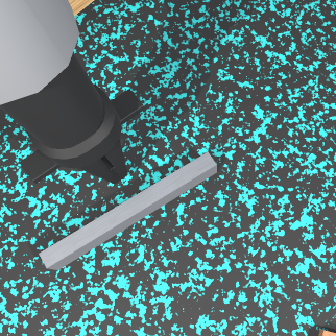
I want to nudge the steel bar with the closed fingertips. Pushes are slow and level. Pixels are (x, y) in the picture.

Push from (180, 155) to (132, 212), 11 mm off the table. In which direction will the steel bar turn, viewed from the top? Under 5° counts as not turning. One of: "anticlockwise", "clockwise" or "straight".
clockwise
